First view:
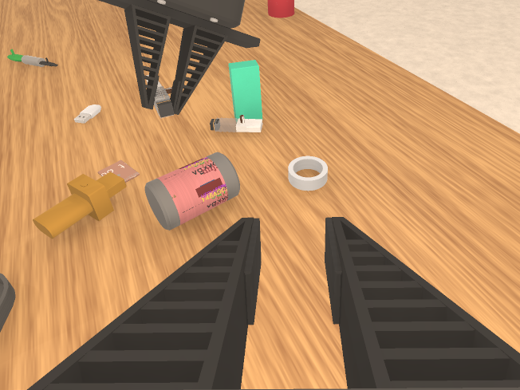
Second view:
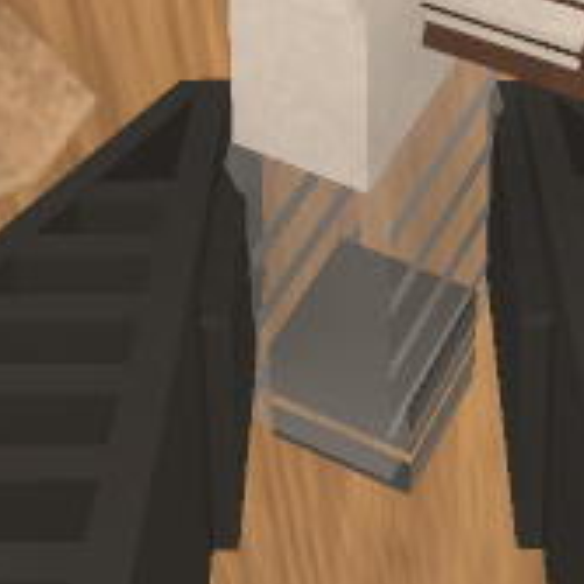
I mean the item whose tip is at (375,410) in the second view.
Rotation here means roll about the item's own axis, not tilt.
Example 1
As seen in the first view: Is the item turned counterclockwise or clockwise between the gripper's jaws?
Counterclockwise

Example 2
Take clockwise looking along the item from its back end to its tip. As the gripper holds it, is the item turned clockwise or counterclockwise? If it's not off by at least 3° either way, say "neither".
Clockwise
